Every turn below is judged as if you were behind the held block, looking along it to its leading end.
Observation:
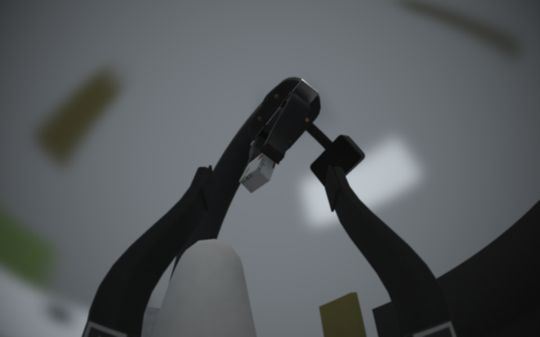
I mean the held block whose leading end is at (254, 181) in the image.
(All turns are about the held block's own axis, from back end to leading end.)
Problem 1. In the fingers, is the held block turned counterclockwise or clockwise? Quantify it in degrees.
counterclockwise, 11.9°
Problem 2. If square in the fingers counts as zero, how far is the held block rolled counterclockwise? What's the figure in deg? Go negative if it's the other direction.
11.9
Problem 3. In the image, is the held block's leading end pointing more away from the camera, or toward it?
toward
